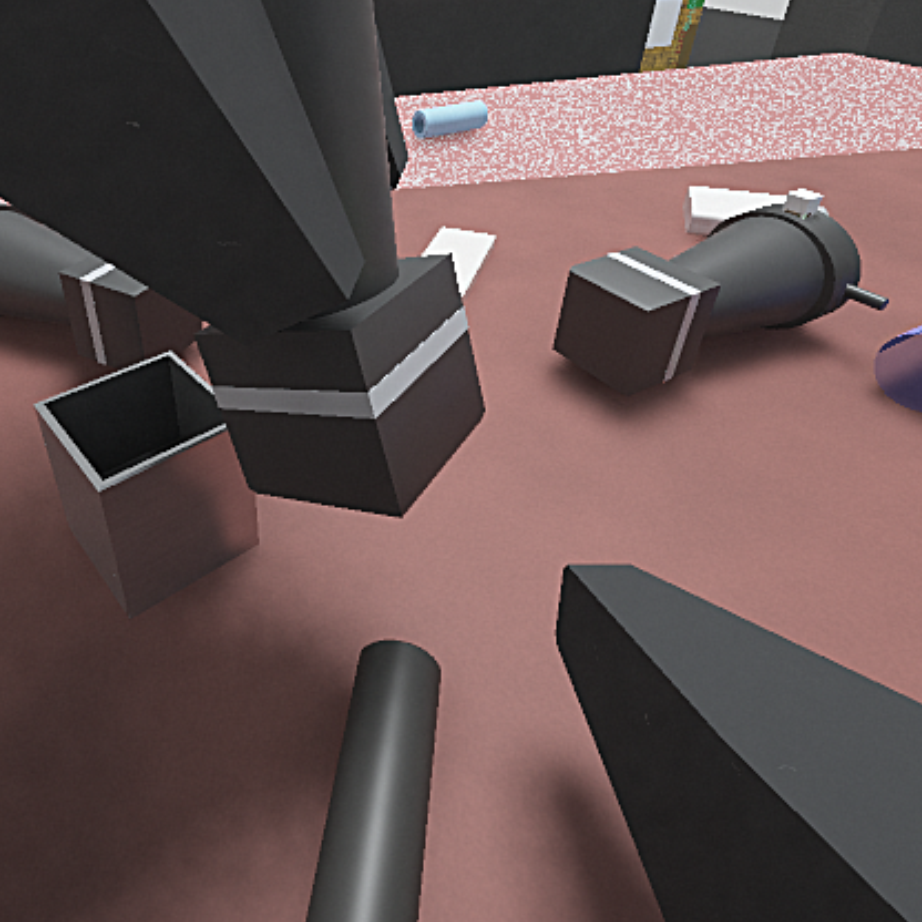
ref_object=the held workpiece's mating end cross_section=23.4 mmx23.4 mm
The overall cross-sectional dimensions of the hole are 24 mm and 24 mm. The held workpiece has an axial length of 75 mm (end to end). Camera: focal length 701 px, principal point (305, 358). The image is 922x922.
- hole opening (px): (139, 410)
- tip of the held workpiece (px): (370, 456)
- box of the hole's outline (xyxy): [43, 354, 238, 481]
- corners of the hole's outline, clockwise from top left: (43, 403), (168, 354), (238, 417), (102, 481)
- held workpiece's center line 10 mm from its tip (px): (351, 389)
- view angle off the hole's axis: 53°
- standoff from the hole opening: 10 mm
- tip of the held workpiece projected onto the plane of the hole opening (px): (367, 508)

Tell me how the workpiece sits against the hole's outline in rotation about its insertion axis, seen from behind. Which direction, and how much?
Counterclockwise, 17 degrees

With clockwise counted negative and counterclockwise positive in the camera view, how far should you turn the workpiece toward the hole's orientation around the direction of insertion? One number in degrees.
-17°

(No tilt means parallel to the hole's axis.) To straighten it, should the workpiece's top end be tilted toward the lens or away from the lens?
Toward the lens, 15 degrees.

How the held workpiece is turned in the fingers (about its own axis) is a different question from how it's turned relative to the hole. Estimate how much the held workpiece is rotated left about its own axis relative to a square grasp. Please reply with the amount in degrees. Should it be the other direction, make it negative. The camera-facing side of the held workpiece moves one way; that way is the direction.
+19

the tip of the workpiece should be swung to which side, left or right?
left

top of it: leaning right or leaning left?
left

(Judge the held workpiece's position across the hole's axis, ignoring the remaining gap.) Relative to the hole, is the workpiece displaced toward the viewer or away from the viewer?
Toward the viewer

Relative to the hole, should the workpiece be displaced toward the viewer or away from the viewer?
Away from the viewer
